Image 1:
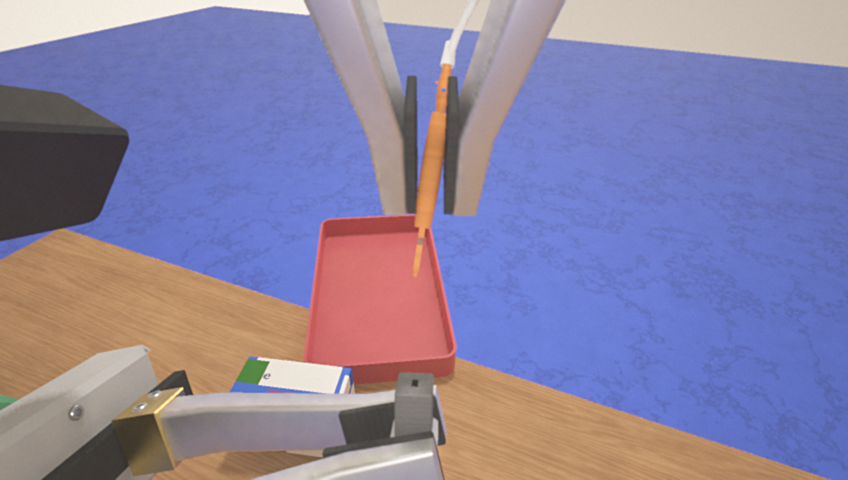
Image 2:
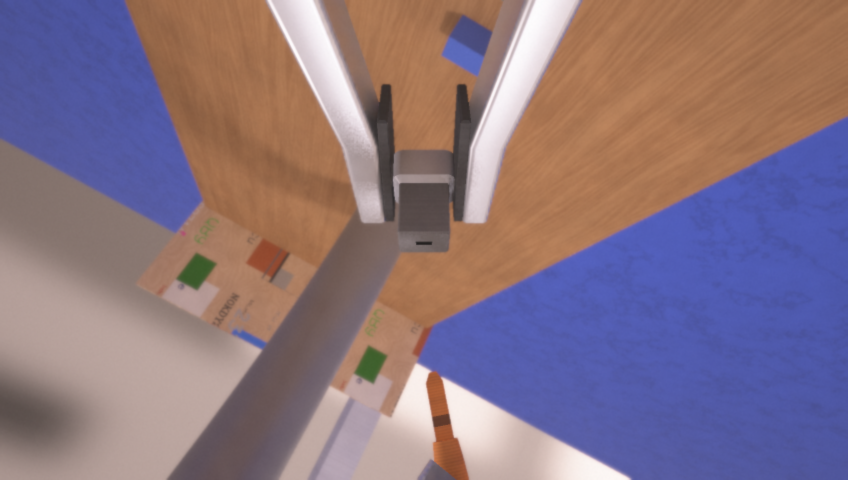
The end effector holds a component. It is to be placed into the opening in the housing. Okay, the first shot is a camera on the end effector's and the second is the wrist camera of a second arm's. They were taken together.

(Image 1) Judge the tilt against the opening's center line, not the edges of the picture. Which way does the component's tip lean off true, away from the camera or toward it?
Toward
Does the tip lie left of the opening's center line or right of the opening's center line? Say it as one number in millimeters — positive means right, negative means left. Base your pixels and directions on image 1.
0
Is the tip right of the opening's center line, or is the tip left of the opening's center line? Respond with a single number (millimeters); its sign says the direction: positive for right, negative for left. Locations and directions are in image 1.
0
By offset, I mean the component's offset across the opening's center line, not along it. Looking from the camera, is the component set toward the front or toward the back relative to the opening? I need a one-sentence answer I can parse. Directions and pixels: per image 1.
It is set toward the back.
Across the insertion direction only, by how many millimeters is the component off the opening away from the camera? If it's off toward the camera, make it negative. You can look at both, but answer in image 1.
+2 mm
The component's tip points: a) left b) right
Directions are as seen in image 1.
a
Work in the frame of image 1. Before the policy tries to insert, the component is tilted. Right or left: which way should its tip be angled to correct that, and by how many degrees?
Right, 8 degrees
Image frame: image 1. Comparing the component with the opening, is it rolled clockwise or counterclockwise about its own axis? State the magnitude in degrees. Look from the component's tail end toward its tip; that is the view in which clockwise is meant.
counterclockwise, 2°
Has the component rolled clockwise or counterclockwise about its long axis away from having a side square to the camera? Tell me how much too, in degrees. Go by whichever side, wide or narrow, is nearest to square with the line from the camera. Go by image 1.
Can't tell exactly from this view: probably between 28° clockwise and 7° counterclockwise. I'd look again from closer, or from another side.
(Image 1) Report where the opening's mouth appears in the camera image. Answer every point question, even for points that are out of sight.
(415, 383)
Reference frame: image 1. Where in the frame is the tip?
(414, 276)
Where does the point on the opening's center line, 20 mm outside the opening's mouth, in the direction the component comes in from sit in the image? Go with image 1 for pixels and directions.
(415, 313)
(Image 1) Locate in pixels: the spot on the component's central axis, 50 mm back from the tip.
(444, 85)
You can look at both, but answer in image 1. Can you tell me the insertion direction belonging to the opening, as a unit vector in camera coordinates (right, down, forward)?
[-0.01, 0.98, 0.20]
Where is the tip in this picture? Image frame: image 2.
(432, 371)
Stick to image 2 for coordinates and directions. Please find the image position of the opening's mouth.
(424, 243)
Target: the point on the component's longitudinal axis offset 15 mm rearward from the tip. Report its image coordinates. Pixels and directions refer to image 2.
(447, 452)
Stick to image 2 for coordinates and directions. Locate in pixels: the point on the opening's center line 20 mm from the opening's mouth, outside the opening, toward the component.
(424, 326)
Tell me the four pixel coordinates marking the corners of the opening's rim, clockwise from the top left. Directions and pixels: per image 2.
(415, 241), (432, 241), (432, 245), (415, 245)
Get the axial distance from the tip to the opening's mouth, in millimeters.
30 mm
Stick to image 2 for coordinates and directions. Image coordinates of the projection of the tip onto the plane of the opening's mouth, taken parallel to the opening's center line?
(431, 242)
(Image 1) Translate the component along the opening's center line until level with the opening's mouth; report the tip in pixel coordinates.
(413, 379)
